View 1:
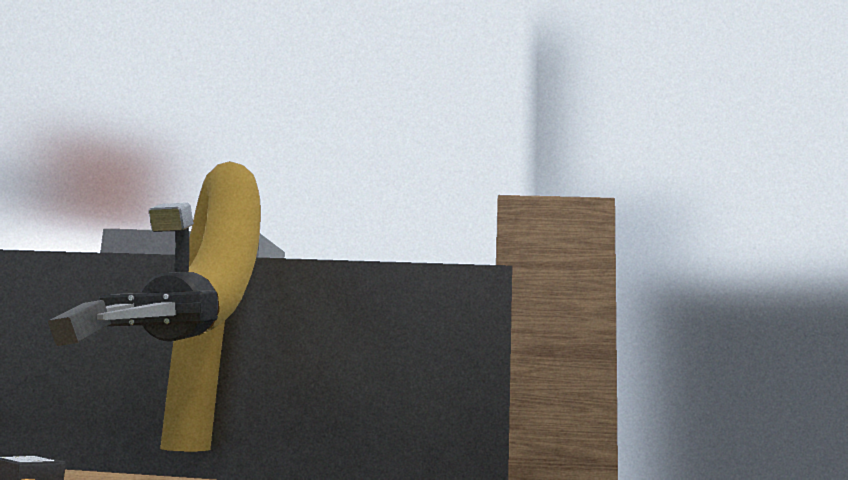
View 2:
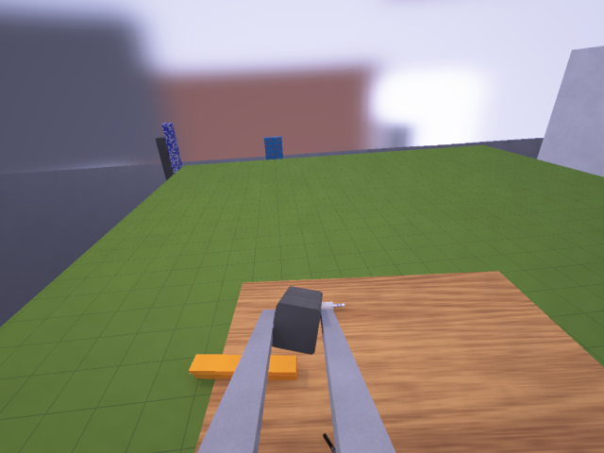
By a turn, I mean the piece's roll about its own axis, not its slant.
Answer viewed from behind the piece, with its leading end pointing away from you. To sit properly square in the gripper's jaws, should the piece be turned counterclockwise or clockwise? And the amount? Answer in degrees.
counterclockwise, 8°
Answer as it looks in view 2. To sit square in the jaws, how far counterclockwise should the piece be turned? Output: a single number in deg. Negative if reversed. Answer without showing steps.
8
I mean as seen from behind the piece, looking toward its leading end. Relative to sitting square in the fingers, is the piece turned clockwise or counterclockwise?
clockwise
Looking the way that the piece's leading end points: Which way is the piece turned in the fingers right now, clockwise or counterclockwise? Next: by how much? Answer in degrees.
clockwise, 8°
